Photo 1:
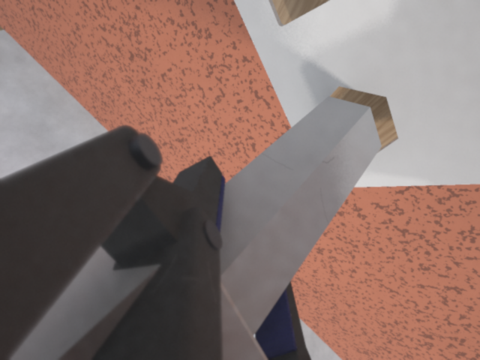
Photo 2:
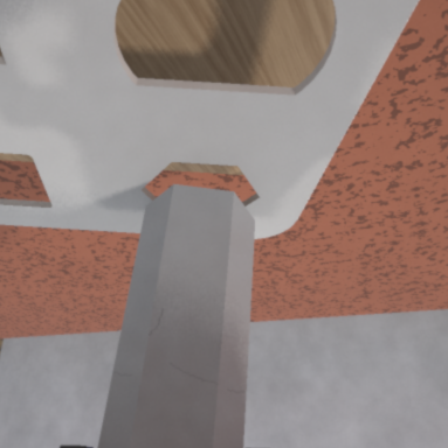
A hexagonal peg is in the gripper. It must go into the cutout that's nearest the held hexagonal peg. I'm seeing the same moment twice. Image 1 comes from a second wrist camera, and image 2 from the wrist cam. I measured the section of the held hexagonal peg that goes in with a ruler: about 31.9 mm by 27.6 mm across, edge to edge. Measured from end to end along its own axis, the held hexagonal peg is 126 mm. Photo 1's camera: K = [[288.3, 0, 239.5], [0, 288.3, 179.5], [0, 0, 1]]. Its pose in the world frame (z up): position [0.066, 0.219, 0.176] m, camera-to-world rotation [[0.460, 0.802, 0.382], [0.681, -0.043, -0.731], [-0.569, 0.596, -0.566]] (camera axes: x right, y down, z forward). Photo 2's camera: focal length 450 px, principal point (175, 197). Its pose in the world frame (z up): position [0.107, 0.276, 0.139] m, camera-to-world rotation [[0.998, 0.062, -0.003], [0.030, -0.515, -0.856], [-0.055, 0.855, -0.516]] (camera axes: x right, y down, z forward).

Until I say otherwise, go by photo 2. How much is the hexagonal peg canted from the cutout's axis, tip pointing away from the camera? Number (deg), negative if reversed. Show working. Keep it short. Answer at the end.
If it were straight, the hexagonal peg would be seen about 61° from end-on
It's seen about 61° from end-on
Its rear end leans 61 - 61 = 0°
Final answer: 0

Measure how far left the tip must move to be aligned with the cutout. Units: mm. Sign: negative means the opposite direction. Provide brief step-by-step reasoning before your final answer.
Tip at (200, 213), cutout at (200, 193)
Gap along the axis ≈ 4.5 mm
Pushed straight in, it lands at (200, 200)
Its miss has a component of 0.4 px right
Scale that way ≈ 3.44 px/mm
Offset = 0.4 / 3.44 = 0.1 mm
Final answer: 0.1

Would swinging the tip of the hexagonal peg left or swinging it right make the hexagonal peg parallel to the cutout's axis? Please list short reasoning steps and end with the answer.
Tip at (200, 213)
50 mm back along its center line: (176, 399)
If it were straight, that would be at (194, 401)
The difference has a component of 17.6 px left
At about 4.32 px/mm, that's 17.6 / 4.32 = 4.1 mm
Its rear end leans asin(4.1 / 50) = 5° that way, so its tip points right
Final answer: Left
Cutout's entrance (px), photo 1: (353, 125)
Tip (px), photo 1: (341, 133)
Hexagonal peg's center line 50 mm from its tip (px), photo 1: (275, 205)
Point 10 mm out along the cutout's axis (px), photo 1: (344, 138)
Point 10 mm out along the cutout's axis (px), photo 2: (199, 224)
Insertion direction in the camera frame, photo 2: [0.06, -0.85, 0.52]
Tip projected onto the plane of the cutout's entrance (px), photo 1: (345, 128)

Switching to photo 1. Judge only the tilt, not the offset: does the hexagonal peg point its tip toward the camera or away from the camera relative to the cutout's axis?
Away

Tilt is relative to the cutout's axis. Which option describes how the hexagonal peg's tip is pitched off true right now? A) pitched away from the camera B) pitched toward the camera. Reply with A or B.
A
